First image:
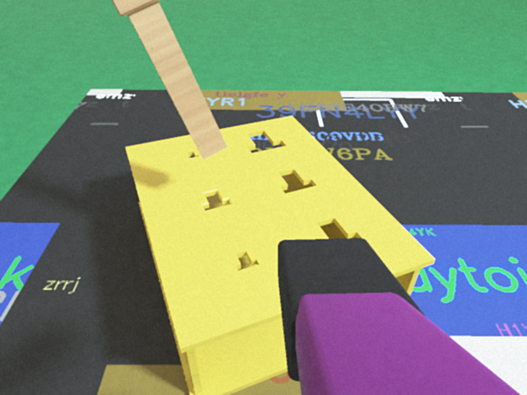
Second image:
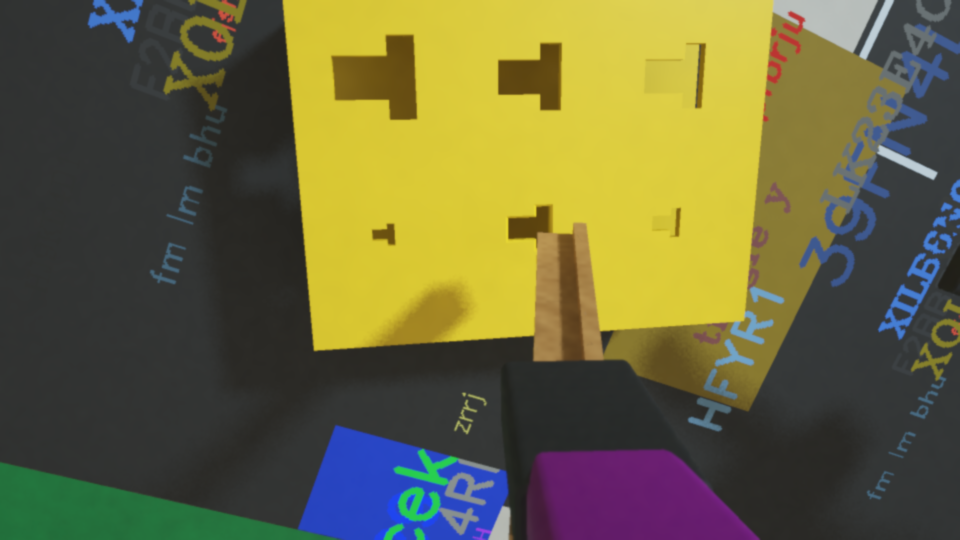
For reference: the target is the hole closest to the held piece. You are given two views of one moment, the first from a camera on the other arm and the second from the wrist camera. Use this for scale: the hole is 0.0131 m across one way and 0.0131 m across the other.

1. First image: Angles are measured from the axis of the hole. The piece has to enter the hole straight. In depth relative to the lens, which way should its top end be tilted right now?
Toward the lens

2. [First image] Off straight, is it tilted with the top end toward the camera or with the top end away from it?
Top away

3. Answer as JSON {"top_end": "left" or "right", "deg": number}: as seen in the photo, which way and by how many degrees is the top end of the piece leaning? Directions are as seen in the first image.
{"top_end": "left", "deg": 21}

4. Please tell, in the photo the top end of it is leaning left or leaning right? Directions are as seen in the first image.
left

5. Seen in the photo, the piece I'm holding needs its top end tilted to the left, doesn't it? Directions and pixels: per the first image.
No

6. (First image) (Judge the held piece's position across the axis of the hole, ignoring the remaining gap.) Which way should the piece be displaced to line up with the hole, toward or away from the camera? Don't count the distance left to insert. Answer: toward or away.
away

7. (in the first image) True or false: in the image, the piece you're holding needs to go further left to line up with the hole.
True

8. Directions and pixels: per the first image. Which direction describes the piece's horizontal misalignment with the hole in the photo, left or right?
Right
